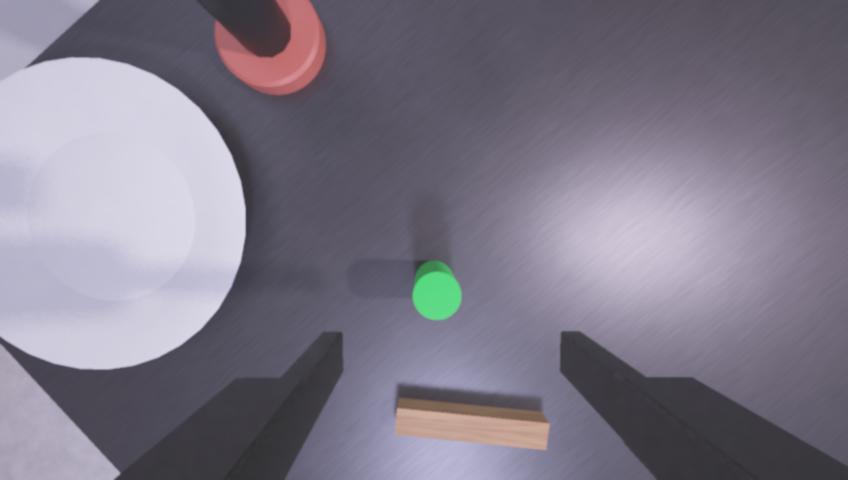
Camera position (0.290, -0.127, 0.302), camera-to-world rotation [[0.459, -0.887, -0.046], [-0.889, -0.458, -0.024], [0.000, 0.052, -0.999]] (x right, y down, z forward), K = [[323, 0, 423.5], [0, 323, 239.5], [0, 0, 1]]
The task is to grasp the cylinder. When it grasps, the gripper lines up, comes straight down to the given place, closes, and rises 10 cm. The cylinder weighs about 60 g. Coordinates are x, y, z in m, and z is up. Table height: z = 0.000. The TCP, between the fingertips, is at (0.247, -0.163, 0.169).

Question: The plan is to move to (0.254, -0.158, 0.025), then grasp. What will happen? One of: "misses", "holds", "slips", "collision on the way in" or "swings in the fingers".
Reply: holds
